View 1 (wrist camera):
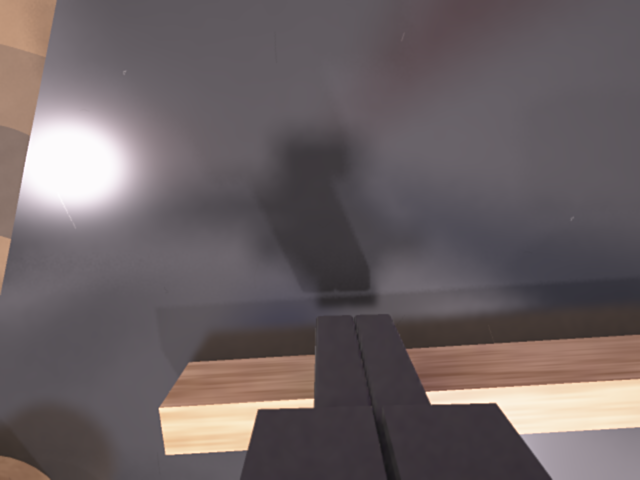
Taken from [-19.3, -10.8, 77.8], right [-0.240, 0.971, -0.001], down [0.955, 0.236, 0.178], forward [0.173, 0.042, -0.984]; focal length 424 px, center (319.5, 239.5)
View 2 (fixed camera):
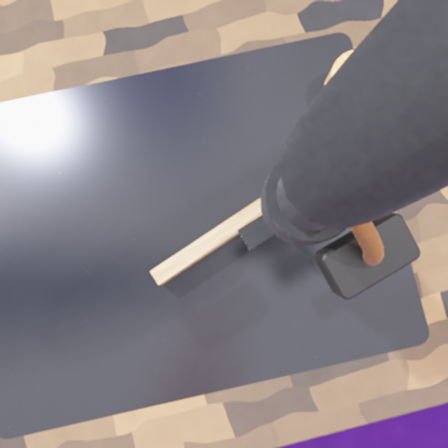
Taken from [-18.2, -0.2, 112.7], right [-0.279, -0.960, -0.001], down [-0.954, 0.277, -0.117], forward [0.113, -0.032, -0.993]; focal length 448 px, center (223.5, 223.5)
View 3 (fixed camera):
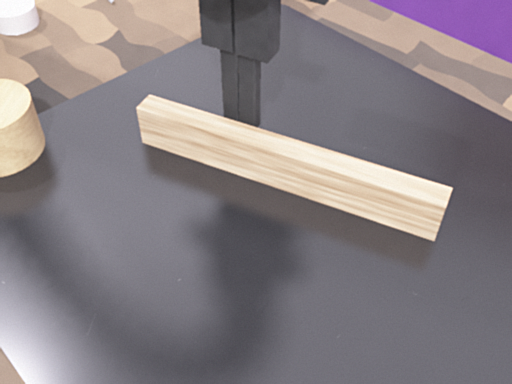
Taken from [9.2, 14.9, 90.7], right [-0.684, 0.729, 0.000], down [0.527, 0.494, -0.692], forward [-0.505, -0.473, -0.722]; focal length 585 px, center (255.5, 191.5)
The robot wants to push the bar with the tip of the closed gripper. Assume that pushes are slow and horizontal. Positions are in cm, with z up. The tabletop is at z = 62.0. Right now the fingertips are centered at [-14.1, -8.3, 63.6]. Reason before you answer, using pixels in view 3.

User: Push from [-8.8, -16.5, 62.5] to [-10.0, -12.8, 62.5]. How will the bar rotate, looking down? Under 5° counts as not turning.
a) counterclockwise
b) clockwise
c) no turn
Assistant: Center of mass: [282, 163]
Path: [116, 119] to [159, 134]
The line of the push goes through the center of mass.
That leaves almost no lever to turn it.
Answer: c
